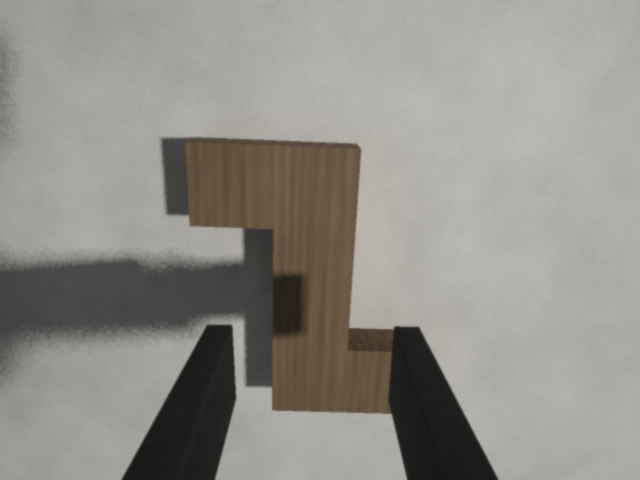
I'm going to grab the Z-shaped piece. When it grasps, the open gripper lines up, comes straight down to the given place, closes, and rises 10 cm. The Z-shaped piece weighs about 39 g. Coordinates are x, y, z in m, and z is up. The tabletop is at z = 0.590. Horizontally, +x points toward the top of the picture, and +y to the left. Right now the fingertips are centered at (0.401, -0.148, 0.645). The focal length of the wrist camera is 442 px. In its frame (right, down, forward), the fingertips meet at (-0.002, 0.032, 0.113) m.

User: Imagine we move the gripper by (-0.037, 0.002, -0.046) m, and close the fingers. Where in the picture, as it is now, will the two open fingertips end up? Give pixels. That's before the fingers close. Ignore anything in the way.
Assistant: (255, 377) and (360, 377)

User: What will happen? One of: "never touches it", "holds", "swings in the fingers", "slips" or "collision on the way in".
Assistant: collision on the way in

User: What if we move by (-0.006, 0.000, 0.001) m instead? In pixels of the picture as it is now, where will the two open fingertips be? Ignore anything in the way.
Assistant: (235, 386) and (389, 387)

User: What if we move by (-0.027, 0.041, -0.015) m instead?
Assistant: (115, 412) and (246, 413)
